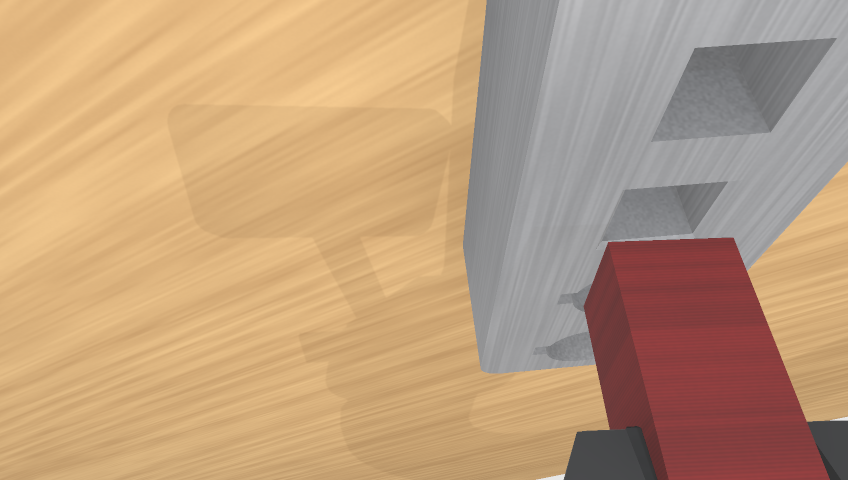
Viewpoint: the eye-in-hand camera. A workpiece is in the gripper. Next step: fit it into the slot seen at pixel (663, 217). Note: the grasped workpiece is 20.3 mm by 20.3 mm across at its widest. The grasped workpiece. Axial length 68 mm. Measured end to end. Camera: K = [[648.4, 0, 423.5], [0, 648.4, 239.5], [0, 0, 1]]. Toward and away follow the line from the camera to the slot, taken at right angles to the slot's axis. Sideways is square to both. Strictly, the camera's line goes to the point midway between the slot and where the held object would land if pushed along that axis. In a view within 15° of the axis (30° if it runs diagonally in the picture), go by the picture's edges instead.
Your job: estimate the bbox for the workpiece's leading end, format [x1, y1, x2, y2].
[583, 236, 733, 305]

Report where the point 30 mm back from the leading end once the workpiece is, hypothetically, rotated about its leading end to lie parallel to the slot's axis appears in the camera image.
(707, 450)

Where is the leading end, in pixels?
(652, 273)

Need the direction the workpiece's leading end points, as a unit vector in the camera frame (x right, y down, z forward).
[-0.04, -0.81, 0.59]

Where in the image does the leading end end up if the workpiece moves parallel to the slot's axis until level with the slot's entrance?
(618, 161)

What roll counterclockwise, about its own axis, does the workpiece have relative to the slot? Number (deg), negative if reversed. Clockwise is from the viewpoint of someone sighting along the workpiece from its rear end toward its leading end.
0

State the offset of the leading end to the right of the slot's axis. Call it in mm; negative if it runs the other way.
-5.0

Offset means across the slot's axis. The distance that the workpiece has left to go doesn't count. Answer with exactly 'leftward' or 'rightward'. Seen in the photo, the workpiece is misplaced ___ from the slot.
leftward

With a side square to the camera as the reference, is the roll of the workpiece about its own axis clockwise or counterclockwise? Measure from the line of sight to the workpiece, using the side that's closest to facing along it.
Clockwise

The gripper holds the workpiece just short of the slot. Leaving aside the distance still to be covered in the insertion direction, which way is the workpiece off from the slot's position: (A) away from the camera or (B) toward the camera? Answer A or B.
B

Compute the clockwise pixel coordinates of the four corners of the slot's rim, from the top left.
(628, 193), (732, 184), (694, 238), (603, 246)

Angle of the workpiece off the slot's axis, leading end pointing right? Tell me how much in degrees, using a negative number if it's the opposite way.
0

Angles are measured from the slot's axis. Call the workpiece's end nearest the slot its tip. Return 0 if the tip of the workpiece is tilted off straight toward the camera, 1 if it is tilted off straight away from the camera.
1

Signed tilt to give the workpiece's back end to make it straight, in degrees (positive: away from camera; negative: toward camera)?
+6°

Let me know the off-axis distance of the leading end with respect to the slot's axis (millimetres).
27.7 mm
